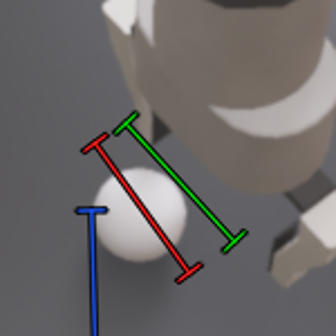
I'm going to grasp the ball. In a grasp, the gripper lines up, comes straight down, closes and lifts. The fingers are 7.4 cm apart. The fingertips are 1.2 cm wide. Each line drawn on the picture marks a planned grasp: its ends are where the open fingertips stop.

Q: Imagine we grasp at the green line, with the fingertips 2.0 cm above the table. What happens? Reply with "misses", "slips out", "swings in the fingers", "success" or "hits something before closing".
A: slips out
